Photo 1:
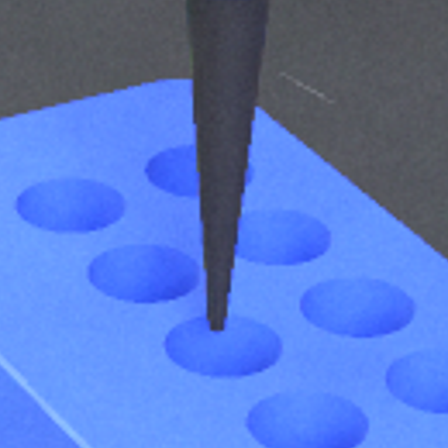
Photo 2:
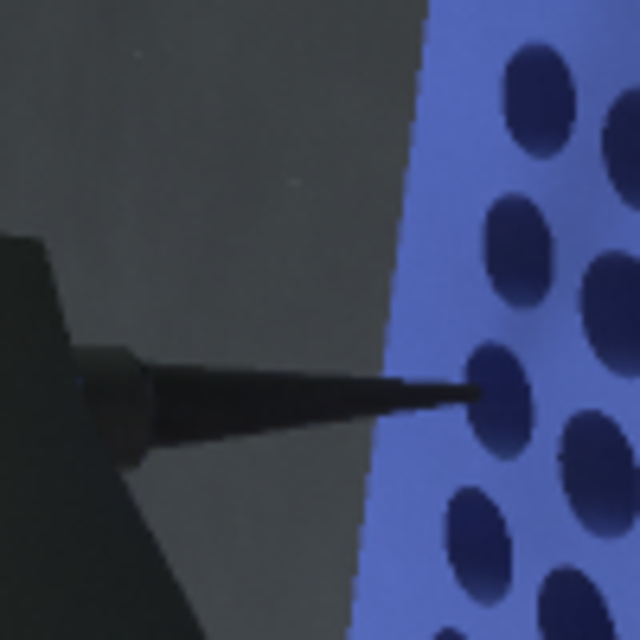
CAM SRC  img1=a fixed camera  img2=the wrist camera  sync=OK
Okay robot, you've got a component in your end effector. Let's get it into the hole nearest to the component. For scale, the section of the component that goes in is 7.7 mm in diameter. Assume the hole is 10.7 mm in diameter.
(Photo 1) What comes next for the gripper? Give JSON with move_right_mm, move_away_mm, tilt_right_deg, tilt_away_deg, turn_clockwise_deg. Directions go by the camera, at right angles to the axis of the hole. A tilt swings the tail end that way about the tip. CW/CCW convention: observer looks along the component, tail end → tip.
{"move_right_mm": 0.7, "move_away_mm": -0.3, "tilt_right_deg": 0, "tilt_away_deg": 0, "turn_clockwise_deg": 0}
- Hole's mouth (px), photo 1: (223, 345)
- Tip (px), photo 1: (216, 327)
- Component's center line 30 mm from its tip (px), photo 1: (226, 30)
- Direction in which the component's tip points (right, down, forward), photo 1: [-0.03, 0.87, 0.49]
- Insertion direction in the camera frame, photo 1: [-0.03, 0.87, 0.49]
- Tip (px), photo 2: (479, 392)
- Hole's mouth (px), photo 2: (497, 400)
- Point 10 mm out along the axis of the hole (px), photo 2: (403, 404)
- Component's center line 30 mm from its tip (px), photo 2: (186, 404)
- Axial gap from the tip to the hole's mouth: 1.7 mm
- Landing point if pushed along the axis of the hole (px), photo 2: (495, 392)
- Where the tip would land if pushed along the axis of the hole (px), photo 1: (216, 343)
